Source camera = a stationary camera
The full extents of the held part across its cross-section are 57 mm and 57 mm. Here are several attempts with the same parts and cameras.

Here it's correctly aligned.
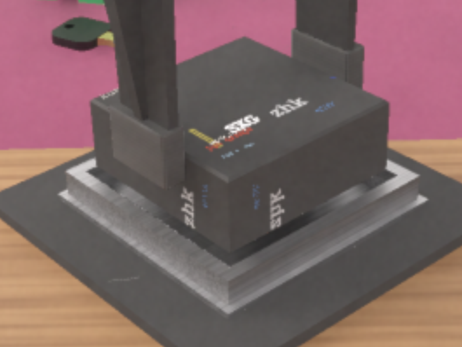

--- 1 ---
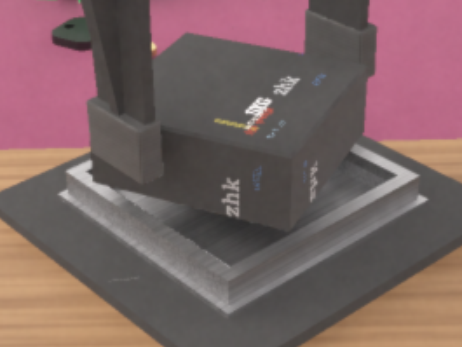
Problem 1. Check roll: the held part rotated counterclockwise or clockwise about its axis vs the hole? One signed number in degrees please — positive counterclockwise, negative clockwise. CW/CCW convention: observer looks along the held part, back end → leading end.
+24
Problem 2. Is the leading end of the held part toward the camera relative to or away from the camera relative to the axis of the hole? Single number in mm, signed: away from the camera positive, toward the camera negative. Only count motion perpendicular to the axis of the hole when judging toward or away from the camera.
+2.1
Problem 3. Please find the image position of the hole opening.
x=239, y=173
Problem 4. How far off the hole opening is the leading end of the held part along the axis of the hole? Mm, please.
3.5 mm

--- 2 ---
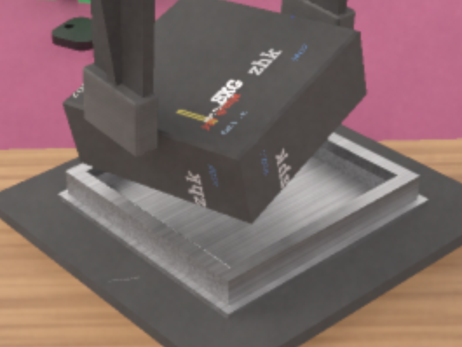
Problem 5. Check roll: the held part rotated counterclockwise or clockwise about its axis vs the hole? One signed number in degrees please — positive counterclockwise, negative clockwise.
+13
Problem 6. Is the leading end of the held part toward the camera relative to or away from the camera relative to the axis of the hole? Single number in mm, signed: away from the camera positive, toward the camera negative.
+1.6
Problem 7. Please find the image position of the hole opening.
x=239, y=173
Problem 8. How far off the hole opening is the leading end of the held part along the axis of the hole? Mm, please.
12.8 mm

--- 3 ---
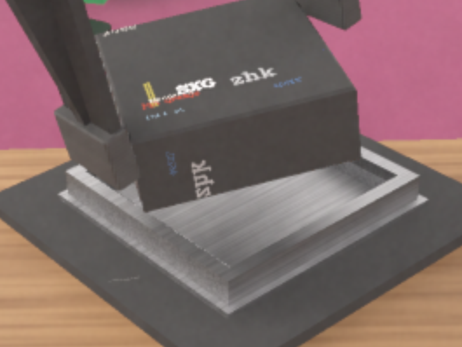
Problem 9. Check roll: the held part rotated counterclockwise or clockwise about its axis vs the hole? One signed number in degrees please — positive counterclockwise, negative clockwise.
-28
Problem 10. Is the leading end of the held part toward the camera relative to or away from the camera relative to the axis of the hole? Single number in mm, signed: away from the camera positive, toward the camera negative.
+0.2
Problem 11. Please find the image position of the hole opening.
x=239, y=173
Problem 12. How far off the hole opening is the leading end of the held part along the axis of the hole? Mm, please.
14.5 mm

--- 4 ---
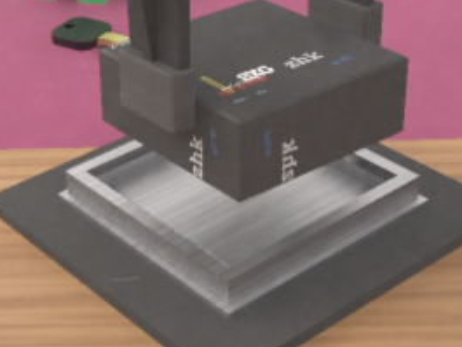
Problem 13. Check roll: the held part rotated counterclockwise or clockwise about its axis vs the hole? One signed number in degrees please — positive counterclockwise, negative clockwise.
-1
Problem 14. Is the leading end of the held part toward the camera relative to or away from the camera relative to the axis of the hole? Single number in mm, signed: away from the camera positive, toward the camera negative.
-3.4
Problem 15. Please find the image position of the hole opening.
x=239, y=173
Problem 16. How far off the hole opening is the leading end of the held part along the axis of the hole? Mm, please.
16.3 mm

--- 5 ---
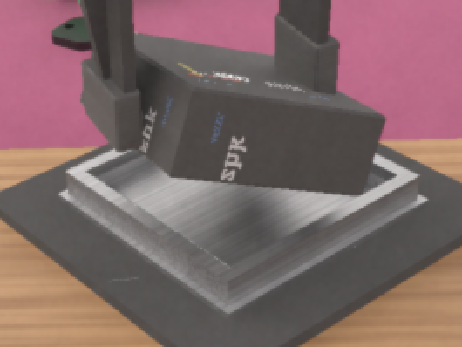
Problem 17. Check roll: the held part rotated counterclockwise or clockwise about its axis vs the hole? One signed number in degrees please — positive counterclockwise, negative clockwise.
-14
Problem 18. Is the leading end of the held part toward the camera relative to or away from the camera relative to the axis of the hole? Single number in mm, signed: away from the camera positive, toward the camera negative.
-9.9
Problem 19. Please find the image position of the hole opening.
x=239, y=173
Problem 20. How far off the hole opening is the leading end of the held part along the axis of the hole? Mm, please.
13.9 mm

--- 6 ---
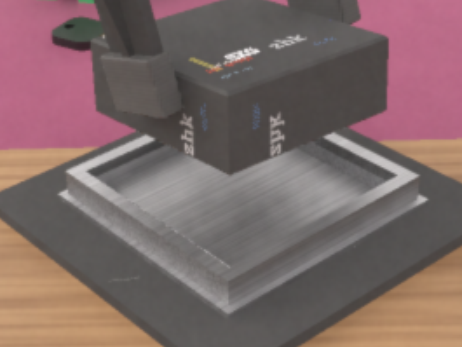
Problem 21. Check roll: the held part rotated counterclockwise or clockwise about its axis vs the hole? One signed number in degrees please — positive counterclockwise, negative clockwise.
0
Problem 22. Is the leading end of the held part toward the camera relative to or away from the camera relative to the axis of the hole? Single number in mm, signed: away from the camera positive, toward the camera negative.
+7.7
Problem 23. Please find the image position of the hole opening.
x=239, y=173
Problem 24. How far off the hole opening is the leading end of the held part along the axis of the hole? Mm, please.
14.9 mm

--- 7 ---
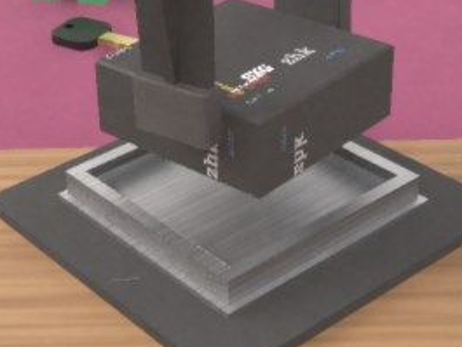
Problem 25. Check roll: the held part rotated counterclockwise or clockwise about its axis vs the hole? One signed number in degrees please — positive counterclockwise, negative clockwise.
+8
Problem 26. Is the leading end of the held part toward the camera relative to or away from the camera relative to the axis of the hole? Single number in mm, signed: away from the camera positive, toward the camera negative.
+5.8
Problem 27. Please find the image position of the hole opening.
x=239, y=173
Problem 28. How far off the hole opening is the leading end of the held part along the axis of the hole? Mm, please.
12.1 mm
